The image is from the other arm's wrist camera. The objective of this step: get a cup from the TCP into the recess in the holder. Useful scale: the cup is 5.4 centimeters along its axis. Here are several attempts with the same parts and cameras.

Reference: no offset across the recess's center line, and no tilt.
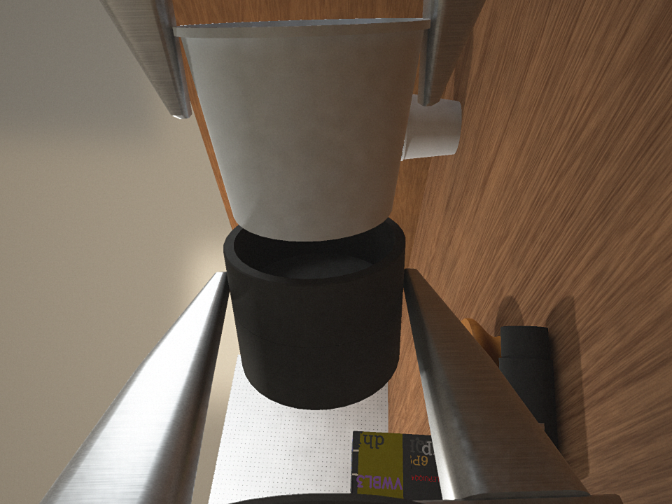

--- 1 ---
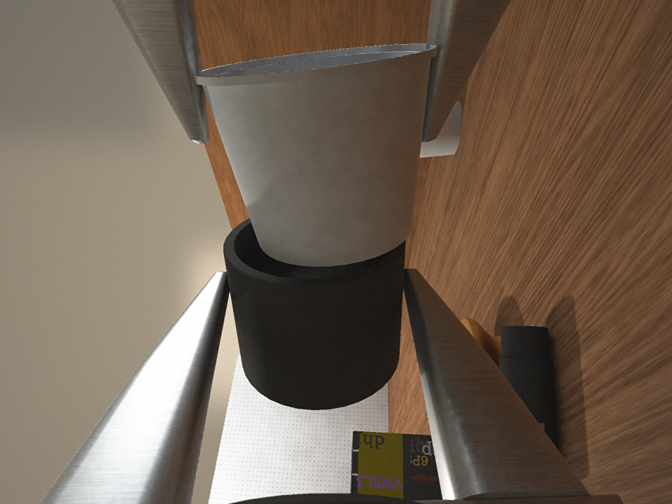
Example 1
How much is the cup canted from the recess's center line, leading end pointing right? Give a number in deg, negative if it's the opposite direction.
4

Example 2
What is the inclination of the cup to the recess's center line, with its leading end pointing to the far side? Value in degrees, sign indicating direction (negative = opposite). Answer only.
-1

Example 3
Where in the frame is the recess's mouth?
[314, 236]

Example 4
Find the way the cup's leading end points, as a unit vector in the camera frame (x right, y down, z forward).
[0.10, 0.88, 0.46]

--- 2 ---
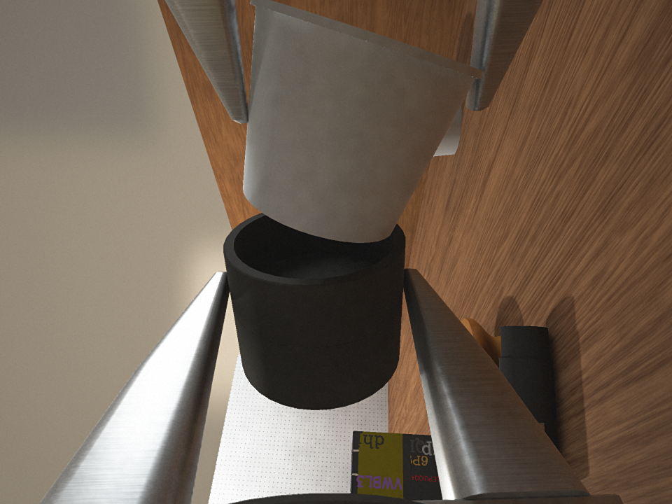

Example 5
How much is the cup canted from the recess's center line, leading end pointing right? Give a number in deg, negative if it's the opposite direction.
-18

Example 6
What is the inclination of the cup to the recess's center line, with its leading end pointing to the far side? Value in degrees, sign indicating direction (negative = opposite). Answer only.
-2

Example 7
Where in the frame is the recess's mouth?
[314, 236]

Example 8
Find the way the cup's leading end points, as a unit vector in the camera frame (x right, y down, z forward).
[-0.28, 0.86, 0.42]
